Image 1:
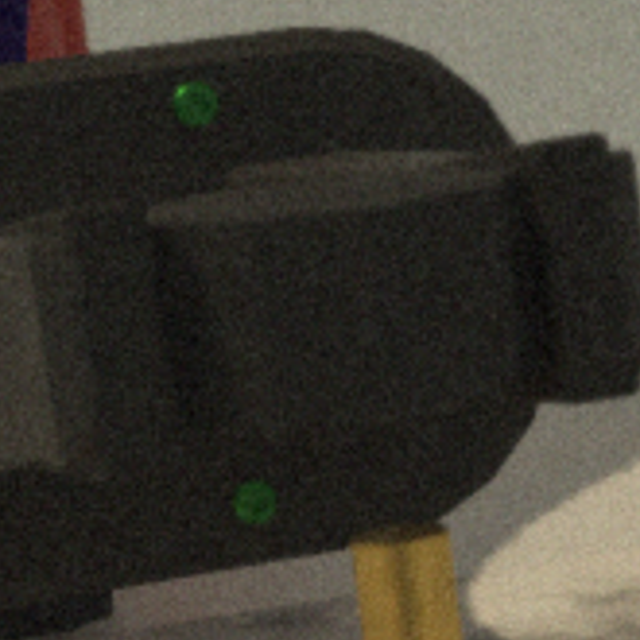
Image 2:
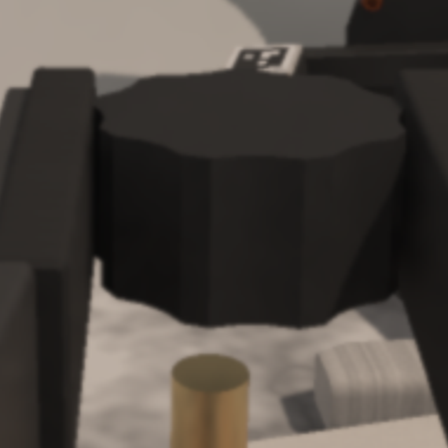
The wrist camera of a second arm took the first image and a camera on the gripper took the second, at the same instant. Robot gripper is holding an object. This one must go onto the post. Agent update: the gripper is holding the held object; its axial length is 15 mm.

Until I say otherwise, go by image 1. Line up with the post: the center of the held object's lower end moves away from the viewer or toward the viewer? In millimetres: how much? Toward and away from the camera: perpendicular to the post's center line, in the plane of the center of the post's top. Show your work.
Image 1: lower end at x=343, y=397, post at x=399, y=534
Image 2: lower end at x=245, y=263, post at x=210, y=372
Let g be the gap along the axis, d the offset away from image 1's camera, and s the offset to the right in image 1
s ≈ -2.9 mm
In image 1 it looks 10.8 mm out along the axis: 0.98 g + 0.18 d = 10.8
In image 2 it looks 10.2 mm out along the axis: 0.88 g - 0.47 d + 0.11 s = 10.2
Solving: g = 11.3 mm, d = -1.3 mm
=> Away, 1.3 mm

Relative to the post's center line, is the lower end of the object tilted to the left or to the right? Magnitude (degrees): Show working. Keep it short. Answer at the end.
Lower end at x=343, y=397
10 mm back along its center line: x=327, y=266
If it were straight, that would be at x=326, y=266
The difference has a component of 1.6 px to the right
At about 13.32 px/mm, that's 1.6 / 13.32 = 0.1 mm
Its top leans asin(0.1 / 10) = 1° that way, so its lower end points to the left
=> Left, 1°
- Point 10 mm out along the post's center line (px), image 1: x=383, y=405
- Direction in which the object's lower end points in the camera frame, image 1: [0.12, 0.98, 0.15]
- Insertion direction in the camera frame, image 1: [0.13, 0.98, 0.13]
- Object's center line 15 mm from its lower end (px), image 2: x=249, y=113
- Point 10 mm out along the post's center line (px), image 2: x=212, y=277
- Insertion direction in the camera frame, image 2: [-0.02, 0.97, 0.25]
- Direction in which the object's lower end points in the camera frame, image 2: [-0.01, 0.97, 0.22]
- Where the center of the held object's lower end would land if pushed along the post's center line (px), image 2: x=242, y=370
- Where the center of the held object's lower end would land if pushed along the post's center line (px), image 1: x=362, y=542
